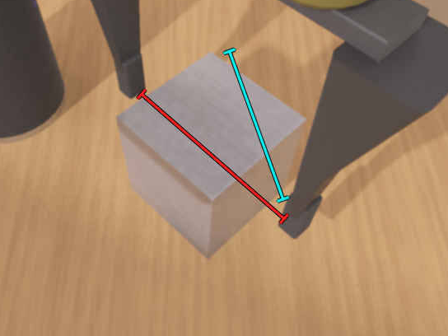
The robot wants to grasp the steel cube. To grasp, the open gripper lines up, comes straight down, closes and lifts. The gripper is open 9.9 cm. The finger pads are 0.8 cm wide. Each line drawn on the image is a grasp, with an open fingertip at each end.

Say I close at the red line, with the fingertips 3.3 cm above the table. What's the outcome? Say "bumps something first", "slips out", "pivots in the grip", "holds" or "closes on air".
holds
